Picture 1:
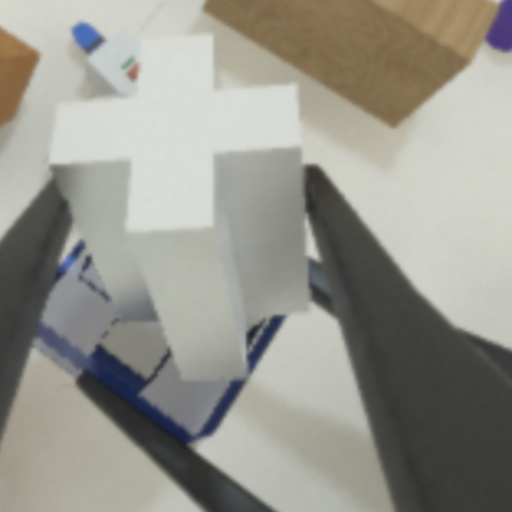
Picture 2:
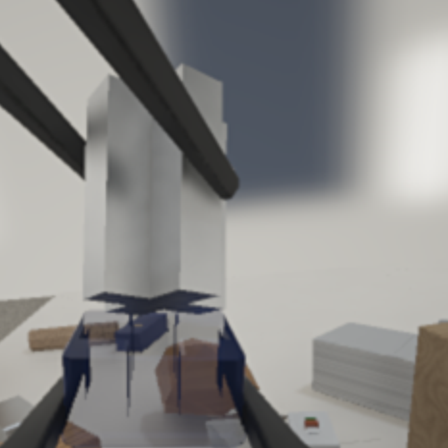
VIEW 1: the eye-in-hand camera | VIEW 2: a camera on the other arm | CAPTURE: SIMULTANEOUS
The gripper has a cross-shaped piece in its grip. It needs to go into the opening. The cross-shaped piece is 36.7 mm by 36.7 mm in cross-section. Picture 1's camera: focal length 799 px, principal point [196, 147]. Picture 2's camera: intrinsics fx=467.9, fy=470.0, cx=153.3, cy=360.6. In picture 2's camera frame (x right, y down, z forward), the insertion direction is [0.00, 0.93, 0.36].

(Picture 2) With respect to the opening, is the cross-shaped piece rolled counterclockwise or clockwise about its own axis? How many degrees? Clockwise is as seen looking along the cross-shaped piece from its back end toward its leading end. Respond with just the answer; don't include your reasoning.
33° counterclockwise
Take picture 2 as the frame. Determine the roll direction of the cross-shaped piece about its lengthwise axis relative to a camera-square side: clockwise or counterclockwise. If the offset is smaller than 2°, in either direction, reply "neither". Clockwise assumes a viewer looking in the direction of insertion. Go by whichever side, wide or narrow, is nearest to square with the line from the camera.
Counterclockwise
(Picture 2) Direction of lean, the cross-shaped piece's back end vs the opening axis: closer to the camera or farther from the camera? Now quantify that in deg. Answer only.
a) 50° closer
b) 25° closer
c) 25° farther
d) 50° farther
c
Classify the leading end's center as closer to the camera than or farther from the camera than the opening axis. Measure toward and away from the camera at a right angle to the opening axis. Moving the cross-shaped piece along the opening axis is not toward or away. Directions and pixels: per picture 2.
Closer
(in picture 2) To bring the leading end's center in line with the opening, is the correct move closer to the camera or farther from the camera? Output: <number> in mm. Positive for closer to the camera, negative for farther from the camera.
-6.1
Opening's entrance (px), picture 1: [179, 286]
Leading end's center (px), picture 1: [215, 290]
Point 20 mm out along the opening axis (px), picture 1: [200, 260]
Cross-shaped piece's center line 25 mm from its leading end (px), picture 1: [198, 222]
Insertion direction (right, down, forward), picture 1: [-0.22, 0.40, 0.89]
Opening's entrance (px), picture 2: [153, 330]
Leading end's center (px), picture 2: [156, 304]
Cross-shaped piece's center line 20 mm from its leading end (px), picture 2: [157, 228]
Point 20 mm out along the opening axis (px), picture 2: [153, 257]
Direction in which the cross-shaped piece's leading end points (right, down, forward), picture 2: [-0.01, 1.00, -0.07]
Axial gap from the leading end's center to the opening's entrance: 8.8 mm
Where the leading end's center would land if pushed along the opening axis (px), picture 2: [156, 337]
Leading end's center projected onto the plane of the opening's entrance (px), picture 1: [204, 300]
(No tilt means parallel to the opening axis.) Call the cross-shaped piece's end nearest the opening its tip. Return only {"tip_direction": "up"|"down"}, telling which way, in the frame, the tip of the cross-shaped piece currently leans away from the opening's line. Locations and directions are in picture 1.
{"tip_direction": "down"}
